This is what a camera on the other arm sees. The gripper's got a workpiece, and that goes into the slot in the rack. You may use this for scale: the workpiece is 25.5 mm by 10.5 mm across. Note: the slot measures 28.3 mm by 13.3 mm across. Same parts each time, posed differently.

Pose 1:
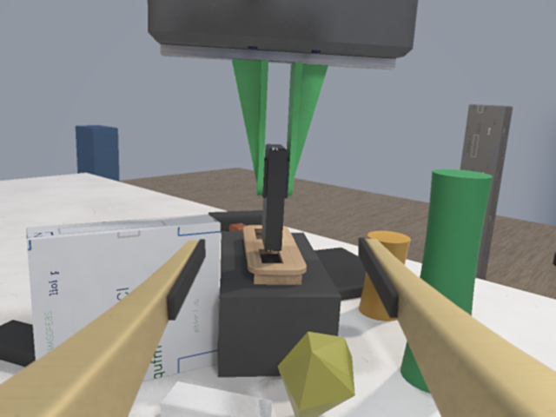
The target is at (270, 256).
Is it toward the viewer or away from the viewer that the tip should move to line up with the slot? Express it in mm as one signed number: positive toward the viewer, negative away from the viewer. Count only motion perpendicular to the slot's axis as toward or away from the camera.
0.0
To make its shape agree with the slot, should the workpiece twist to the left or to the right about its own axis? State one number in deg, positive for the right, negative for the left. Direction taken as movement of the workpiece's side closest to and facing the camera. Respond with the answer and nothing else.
0
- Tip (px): (271, 245)

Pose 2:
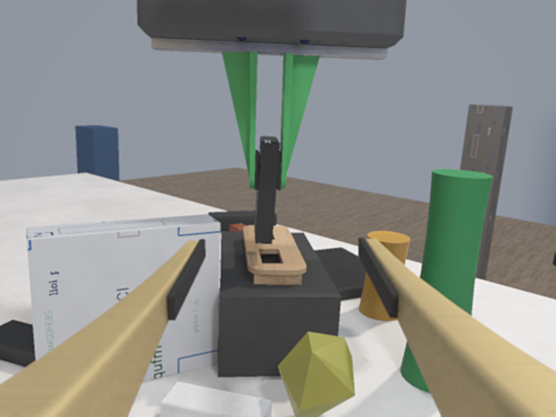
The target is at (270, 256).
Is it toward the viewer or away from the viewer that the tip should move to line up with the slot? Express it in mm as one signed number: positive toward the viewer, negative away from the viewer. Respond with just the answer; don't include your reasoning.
1.0
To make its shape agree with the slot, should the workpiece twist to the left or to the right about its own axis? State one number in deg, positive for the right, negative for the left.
2
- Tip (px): (262, 237)

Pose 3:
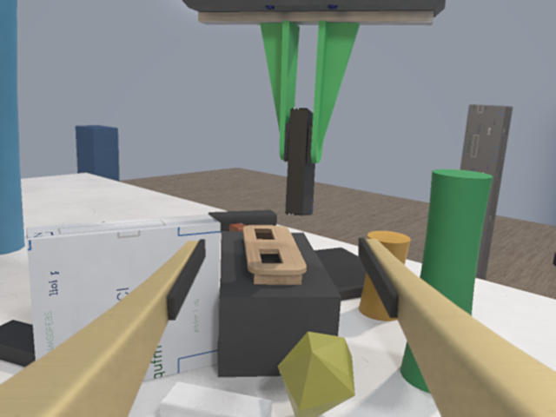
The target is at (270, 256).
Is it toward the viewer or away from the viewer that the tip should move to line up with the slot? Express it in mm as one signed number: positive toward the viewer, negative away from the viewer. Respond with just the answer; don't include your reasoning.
-7.0
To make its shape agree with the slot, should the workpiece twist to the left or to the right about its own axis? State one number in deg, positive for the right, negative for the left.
25
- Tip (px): (299, 214)

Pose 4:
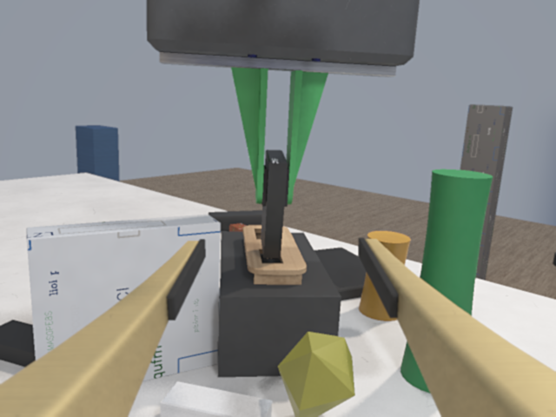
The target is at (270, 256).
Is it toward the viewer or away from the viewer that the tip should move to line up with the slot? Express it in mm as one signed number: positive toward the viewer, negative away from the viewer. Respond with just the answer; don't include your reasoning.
2.3
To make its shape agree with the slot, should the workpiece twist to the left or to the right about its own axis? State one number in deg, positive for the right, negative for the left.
0
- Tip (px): (270, 249)

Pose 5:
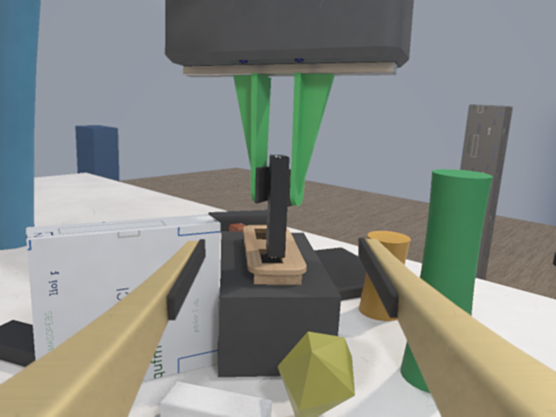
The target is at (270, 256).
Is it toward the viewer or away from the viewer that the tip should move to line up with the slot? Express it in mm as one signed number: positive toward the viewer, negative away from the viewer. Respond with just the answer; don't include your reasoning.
2.2
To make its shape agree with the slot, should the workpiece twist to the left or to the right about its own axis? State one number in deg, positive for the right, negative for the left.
2
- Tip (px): (275, 253)
